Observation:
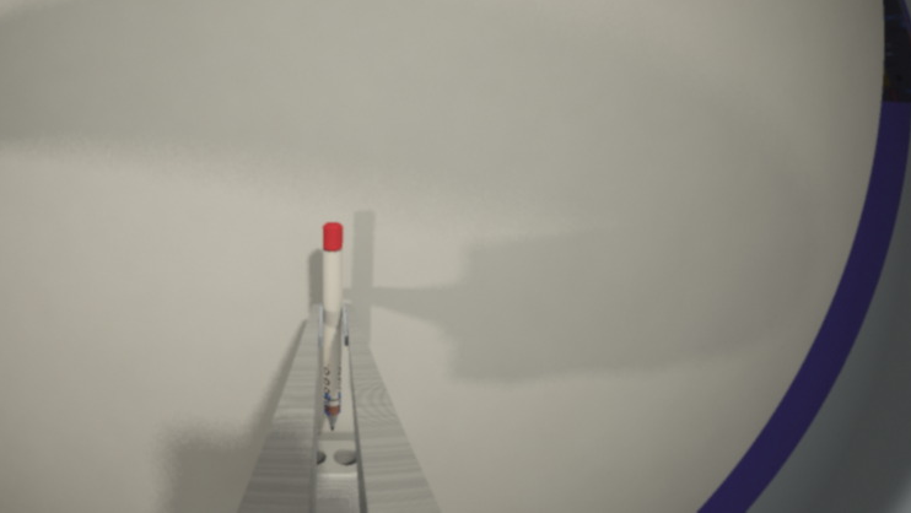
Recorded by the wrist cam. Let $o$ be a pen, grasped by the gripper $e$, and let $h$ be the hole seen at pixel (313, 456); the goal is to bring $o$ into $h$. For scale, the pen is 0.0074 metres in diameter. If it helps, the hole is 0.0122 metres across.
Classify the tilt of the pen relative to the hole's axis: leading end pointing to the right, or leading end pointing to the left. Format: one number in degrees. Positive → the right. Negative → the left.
0.7
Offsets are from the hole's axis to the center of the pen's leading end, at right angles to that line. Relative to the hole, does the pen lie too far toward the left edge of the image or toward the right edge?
It lies too far toward the right edge.
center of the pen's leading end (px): x=332, y=430
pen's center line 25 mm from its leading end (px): x=332, y=387
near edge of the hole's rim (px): x=313, y=465
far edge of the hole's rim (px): x=313, y=448
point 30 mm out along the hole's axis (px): x=312, y=409
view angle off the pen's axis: 47.9°
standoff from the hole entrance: 17.2 mm
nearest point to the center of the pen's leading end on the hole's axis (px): x=312, y=430
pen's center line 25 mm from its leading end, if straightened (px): x=333, y=387
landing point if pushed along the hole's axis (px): x=331, y=456
